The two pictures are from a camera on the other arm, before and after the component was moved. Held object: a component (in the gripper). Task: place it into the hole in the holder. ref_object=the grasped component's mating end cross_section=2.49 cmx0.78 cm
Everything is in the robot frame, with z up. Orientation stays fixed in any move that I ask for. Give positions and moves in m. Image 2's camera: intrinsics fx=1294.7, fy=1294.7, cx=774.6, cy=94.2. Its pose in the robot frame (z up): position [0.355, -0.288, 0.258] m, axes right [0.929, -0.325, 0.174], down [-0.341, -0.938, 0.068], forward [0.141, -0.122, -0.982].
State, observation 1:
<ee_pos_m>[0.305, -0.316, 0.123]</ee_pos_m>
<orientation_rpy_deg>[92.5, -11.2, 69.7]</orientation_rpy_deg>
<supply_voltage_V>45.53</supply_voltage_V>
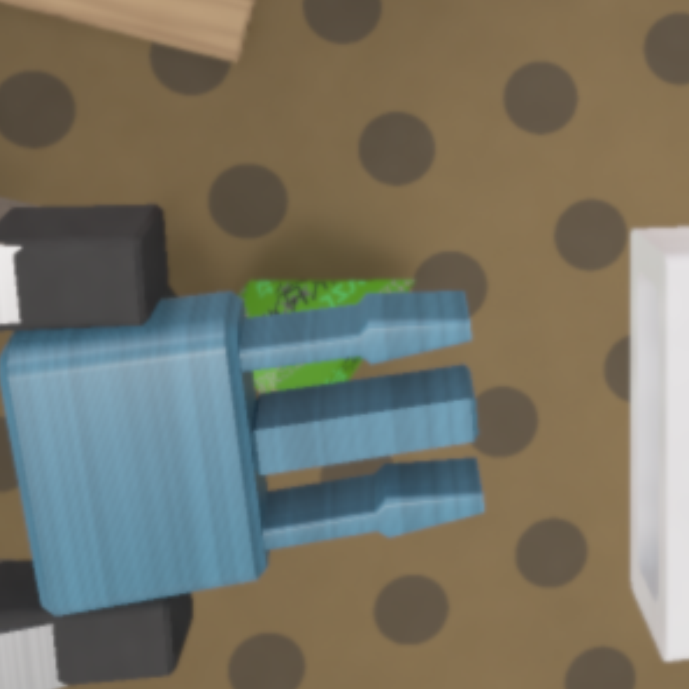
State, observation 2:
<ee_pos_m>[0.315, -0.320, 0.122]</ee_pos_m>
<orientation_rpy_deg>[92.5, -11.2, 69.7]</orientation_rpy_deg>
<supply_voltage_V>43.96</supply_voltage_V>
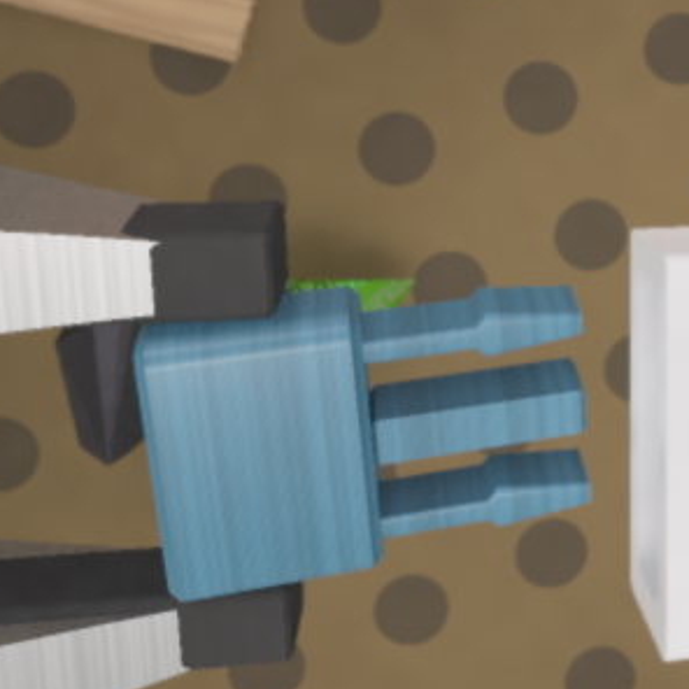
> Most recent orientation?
[92.5, -11.2, 69.7]
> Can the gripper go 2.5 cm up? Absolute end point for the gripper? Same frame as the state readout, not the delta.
[0.315, -0.320, 0.147]
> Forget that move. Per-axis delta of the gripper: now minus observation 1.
[0.010, -0.004, -0.001]
